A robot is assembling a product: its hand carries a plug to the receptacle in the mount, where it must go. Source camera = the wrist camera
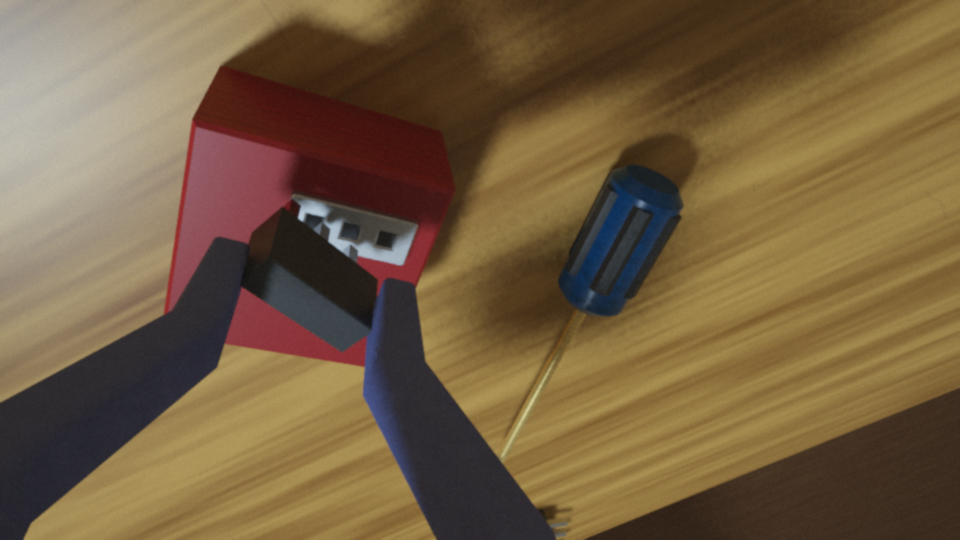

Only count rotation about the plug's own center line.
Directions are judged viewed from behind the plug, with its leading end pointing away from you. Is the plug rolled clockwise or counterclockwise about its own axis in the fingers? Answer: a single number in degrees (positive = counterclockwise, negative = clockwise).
-29
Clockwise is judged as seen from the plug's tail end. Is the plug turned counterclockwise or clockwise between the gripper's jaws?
Clockwise
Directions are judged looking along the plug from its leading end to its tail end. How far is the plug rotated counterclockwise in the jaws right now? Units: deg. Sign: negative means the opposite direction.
29
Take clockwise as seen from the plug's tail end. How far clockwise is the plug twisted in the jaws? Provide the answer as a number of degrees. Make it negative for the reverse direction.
29
